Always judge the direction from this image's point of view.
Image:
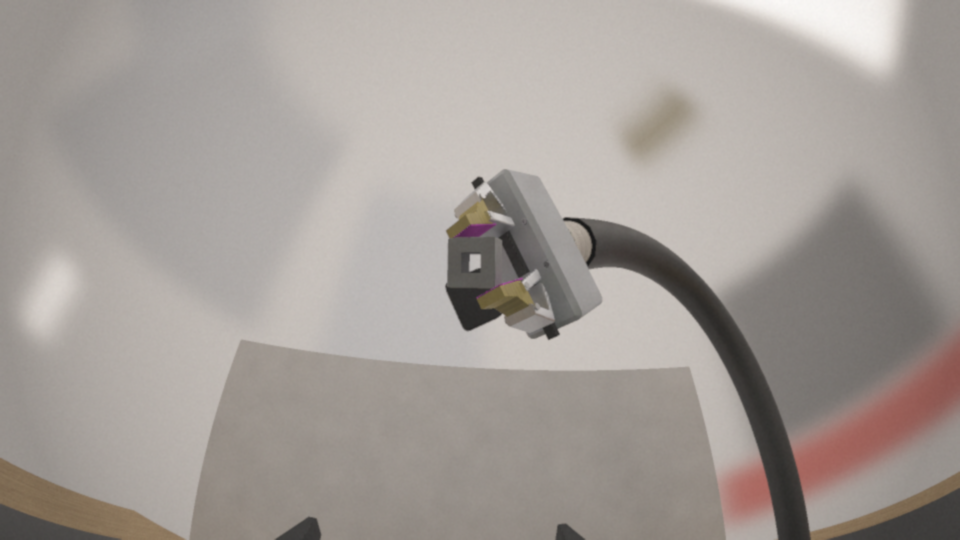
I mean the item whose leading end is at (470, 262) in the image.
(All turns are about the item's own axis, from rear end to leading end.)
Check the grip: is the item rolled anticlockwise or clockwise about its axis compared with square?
clockwise
